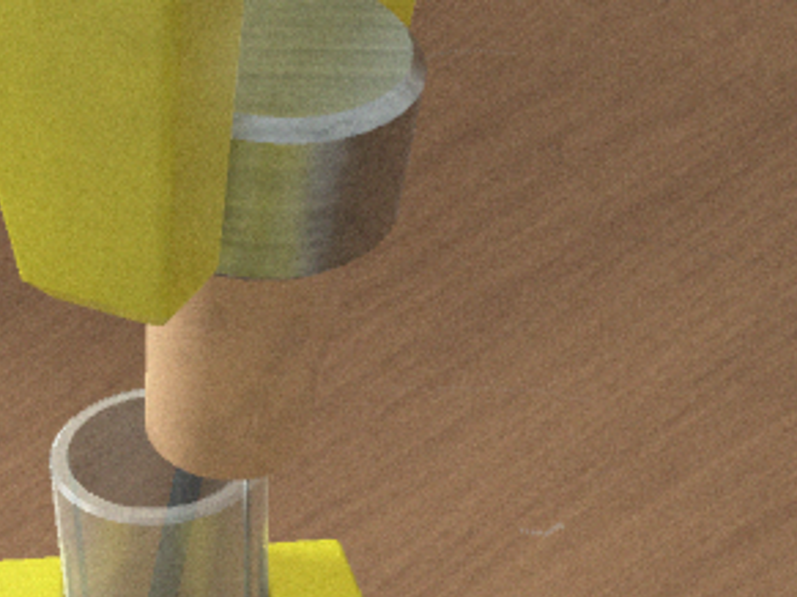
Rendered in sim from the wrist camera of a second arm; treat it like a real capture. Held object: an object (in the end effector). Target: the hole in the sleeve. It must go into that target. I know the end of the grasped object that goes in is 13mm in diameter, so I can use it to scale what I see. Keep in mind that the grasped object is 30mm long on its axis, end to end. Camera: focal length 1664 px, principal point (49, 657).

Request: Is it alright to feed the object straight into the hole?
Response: Not yet. Tilt the object's rear end 6.2° to the left and 5.1° further from the camera, pivoting on its tip. Move the object 5 mm to the left and 3 mm further from the camera. Then push it straight in.
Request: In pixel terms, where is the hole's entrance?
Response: (157, 449)
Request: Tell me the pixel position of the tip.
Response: (226, 423)
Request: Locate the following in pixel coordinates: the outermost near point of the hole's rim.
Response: (158, 508)
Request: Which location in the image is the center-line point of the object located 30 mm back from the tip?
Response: (274, 43)
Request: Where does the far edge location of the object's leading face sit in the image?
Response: (223, 369)
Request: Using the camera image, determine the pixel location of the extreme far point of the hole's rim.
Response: (156, 395)
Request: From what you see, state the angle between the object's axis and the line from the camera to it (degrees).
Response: 48.0°
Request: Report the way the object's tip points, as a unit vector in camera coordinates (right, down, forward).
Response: [-0.01, 0.64, 0.77]
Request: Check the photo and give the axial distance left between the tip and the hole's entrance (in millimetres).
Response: 4 mm
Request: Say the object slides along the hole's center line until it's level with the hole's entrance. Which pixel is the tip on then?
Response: (227, 468)
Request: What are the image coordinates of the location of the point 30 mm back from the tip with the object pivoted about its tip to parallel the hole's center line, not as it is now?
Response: (216, 22)
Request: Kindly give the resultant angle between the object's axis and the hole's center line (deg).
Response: 8.1°
